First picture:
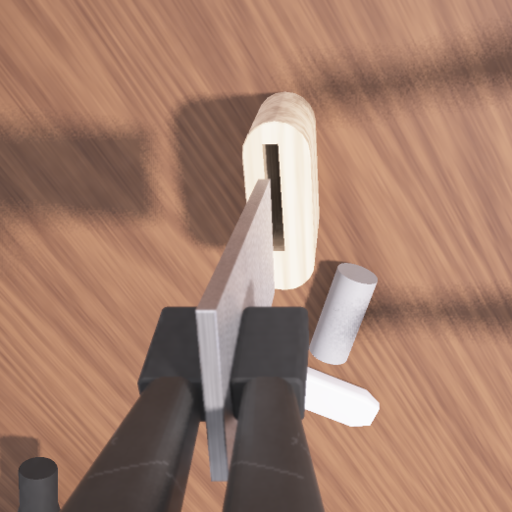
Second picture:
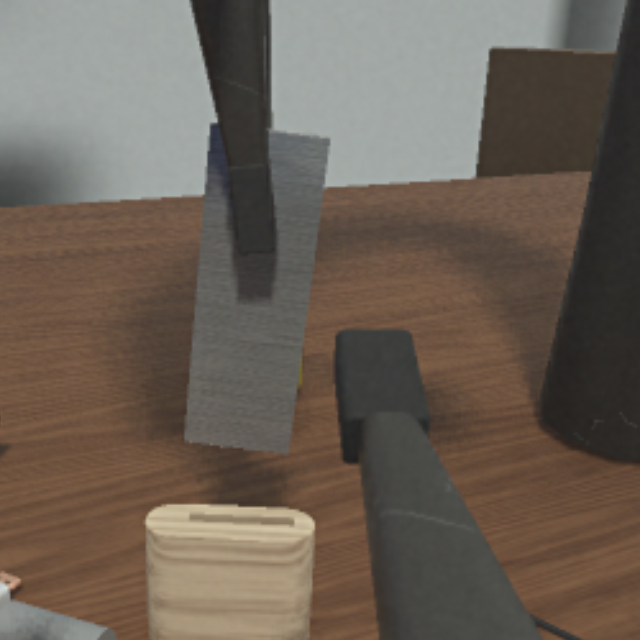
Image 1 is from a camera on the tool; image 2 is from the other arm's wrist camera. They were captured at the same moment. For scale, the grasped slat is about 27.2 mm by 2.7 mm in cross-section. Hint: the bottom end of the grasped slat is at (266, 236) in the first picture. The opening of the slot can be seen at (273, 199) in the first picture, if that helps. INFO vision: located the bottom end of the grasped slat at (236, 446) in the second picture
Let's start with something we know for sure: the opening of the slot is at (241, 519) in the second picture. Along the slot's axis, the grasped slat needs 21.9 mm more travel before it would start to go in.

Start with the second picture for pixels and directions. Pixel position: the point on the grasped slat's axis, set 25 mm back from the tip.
(246, 356)

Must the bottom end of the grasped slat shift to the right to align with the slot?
yes

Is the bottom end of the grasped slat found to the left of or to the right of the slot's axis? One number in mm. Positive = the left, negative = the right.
1.7

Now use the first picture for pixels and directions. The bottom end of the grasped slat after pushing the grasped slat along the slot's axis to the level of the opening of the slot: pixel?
(274, 205)

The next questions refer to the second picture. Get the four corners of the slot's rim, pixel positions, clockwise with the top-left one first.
(189, 513), (294, 517), (294, 525), (188, 520)

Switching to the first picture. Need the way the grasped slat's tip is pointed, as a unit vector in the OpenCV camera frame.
[0.00, -0.42, 0.91]

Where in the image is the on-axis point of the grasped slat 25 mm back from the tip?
(255, 271)

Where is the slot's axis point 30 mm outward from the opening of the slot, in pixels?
(262, 242)

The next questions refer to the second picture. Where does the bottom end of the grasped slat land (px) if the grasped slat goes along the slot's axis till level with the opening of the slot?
(235, 519)

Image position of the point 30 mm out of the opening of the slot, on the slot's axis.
(243, 417)

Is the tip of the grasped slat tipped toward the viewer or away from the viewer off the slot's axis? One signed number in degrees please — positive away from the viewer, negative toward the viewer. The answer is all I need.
1
